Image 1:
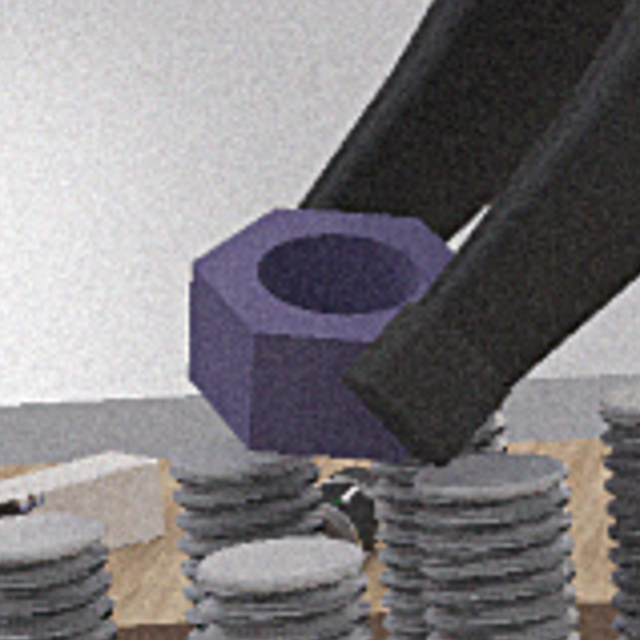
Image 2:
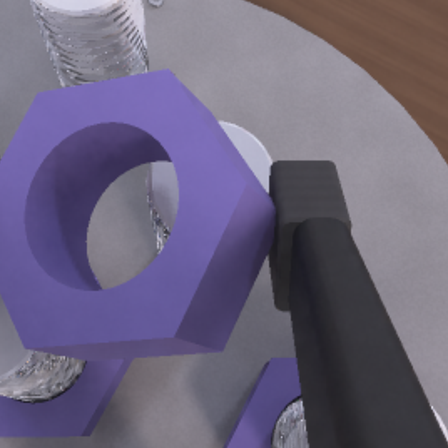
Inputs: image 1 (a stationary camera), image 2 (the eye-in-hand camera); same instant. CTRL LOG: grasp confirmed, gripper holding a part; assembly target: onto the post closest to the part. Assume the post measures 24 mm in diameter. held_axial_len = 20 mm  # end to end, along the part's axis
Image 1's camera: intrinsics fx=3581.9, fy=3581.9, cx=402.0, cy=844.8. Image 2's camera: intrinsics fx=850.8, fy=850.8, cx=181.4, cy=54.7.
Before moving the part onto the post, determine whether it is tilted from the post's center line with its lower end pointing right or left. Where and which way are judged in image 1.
left

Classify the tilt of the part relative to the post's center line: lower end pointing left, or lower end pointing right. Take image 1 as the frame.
left

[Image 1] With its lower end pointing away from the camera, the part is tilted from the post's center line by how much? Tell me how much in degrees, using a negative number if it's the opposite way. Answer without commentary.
19

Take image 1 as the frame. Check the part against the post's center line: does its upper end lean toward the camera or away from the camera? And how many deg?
toward, 19°

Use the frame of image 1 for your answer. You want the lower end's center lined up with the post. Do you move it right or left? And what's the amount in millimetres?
left, 14 mm

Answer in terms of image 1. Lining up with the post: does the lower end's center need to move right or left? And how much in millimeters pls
left, 14 mm

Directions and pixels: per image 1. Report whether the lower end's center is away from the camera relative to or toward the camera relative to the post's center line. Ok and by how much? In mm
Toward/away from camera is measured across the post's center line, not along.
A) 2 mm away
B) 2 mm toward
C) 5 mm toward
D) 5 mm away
C
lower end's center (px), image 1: x=332, y=392
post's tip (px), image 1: x=243, y=450
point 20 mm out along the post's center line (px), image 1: x=231, y=322
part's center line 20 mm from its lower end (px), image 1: x=338, y=276
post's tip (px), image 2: x=212, y=179
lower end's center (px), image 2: x=153, y=233
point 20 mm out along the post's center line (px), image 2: x=215, y=145
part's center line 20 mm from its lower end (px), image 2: x=100, y=203
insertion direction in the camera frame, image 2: [0.01, 0.41, 0.91]
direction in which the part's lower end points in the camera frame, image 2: [0.36, 0.39, 0.85]
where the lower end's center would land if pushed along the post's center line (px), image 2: x=155, y=244
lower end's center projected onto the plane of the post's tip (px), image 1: x=337, y=449
